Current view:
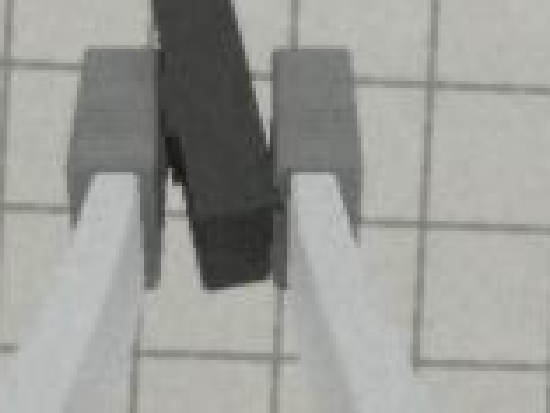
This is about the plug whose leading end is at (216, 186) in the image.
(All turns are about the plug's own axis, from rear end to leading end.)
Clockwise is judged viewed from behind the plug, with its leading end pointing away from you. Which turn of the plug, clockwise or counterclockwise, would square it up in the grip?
Clockwise
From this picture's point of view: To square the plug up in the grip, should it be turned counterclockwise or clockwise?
Clockwise
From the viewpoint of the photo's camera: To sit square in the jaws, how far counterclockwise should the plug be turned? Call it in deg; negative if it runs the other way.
-12
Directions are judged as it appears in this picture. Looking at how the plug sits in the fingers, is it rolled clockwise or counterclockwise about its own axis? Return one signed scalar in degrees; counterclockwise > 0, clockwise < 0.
+12
